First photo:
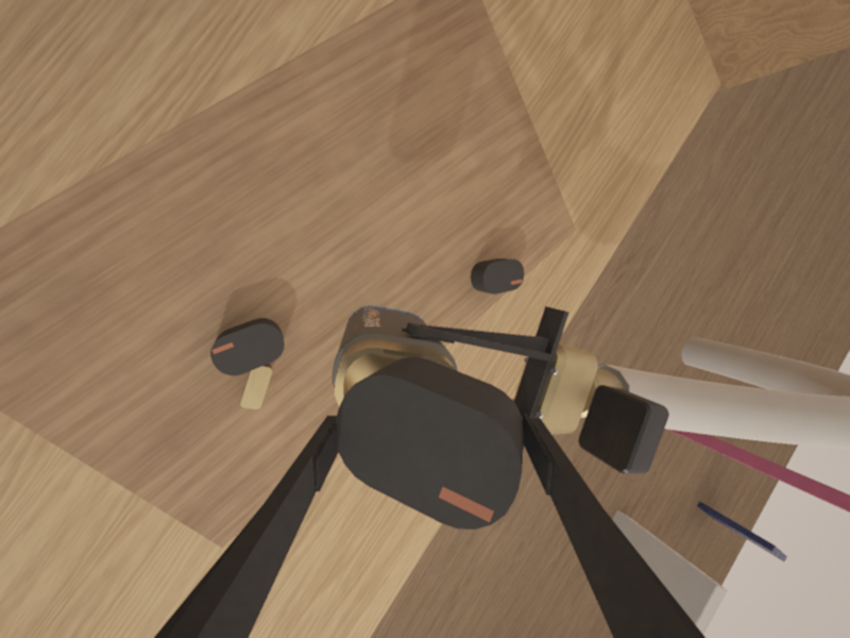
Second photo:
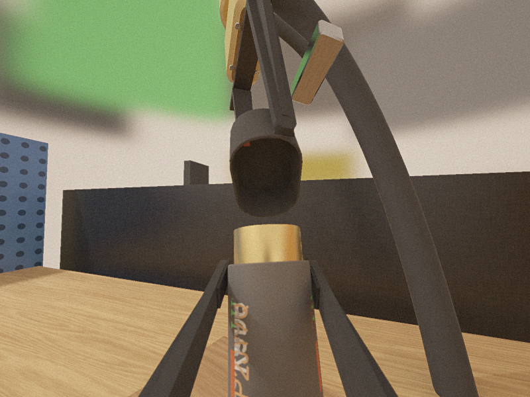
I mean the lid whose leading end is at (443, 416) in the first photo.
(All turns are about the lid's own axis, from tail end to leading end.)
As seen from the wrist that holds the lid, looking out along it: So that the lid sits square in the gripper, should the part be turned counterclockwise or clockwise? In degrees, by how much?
17.3° counterclockwise
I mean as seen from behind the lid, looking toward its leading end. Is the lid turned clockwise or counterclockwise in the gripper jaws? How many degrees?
17.3° clockwise
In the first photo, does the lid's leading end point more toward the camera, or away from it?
Away
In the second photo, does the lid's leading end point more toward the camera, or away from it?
Toward
